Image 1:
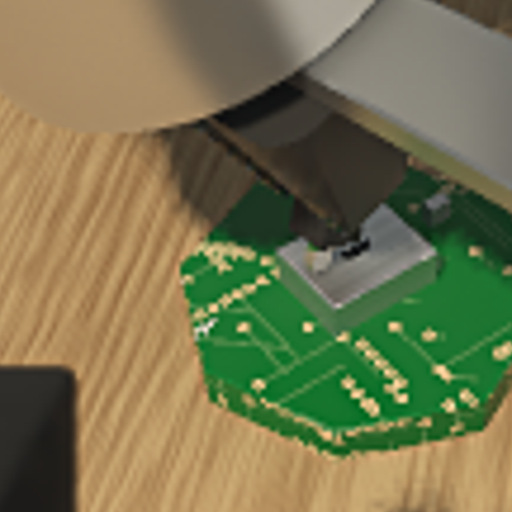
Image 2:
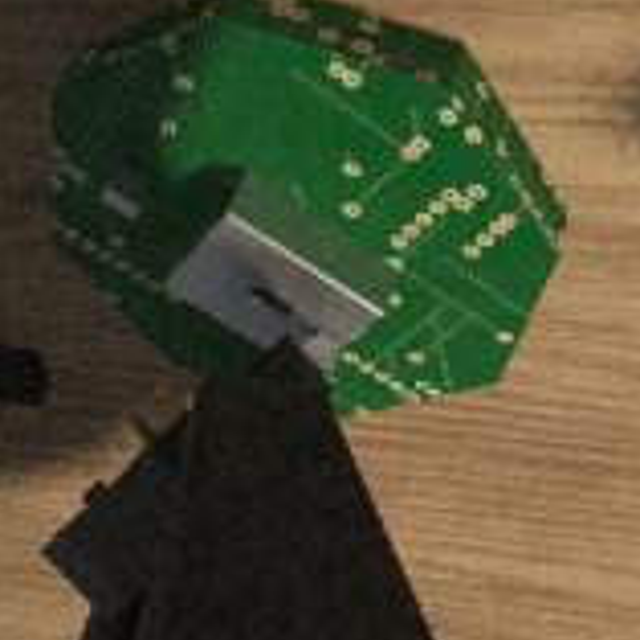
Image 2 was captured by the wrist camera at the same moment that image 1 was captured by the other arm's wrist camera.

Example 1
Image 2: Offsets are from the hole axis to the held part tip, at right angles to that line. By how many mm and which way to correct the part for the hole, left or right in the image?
7 mm left

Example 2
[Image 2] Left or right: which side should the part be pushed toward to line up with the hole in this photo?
left

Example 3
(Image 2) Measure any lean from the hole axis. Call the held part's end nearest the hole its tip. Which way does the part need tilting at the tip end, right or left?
Left

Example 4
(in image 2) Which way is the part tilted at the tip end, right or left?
Right

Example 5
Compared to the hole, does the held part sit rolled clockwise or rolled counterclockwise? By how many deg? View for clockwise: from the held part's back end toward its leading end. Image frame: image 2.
Hard to tell from this view: somewhere between 3 degrees clockwise and 29 degrees counterclockwise. A closer look or another angle would help.
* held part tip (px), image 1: x=317, y=270
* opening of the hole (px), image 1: x=356, y=249
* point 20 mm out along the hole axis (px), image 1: x=355, y=151
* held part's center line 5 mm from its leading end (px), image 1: x=323, y=240
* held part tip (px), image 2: x=330, y=342
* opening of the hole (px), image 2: x=270, y=301
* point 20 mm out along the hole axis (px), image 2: x=214, y=452
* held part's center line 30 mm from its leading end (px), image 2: x=138, y=525
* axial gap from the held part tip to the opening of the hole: 1 mm
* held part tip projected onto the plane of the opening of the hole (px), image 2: x=332, y=336
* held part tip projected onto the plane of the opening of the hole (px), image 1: x=317, y=273

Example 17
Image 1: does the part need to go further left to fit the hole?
no

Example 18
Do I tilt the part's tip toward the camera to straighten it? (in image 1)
No.

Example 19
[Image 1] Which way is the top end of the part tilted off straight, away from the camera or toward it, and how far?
Away from the camera, 20 degrees
